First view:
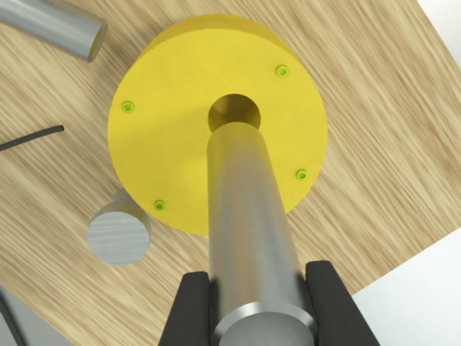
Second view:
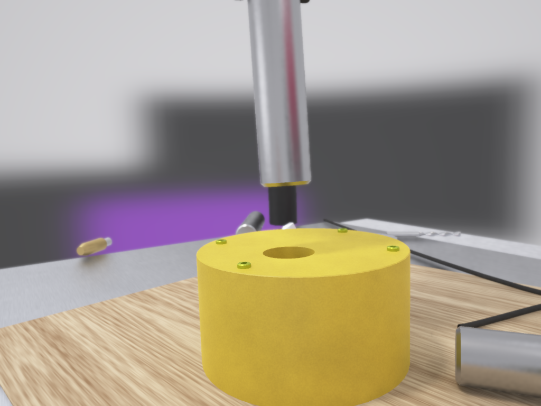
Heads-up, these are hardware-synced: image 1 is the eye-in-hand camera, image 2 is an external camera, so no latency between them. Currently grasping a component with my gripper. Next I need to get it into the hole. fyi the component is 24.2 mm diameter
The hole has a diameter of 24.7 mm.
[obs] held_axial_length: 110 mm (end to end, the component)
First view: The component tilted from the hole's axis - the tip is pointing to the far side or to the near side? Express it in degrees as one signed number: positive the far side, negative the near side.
-3

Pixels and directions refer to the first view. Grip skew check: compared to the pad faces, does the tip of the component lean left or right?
Left

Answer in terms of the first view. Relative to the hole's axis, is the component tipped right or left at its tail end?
Right

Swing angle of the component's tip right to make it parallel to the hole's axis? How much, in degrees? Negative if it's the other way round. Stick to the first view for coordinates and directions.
2

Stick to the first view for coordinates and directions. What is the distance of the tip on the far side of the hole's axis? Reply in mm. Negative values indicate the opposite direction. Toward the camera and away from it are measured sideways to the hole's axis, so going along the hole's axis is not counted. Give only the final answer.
2.2
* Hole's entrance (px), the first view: (234, 119)
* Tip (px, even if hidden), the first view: (236, 148)
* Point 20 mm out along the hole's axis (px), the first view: (235, 133)
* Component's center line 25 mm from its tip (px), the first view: (240, 175)
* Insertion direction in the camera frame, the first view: [-0.02, -0.40, 0.92]
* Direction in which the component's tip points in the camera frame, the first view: [-0.05, -0.44, 0.90]
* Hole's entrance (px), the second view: (288, 252)
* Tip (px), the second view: (286, 185)
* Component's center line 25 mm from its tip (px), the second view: (282, 131)
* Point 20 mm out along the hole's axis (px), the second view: (287, 210)
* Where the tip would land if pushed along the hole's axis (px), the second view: (287, 251)
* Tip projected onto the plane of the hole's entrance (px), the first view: (234, 124)
